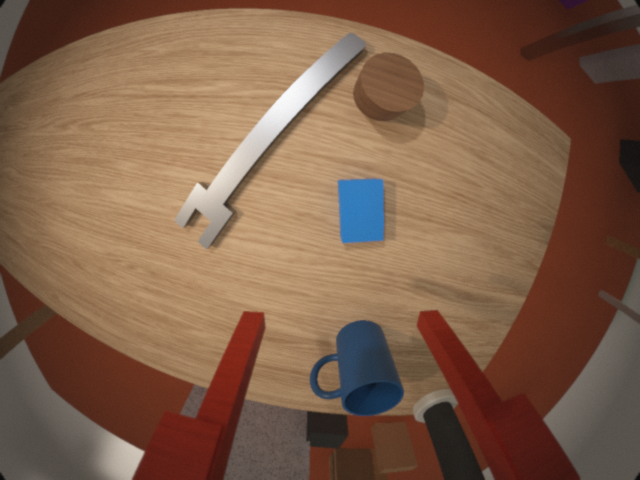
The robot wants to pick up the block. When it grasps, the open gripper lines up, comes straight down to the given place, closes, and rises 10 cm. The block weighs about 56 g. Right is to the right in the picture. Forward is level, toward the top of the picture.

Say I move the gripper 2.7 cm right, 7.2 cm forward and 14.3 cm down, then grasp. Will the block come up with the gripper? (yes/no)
no

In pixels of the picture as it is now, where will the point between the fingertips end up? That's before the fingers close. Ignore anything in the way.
[358, 174]

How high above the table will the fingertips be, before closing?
1.3 cm
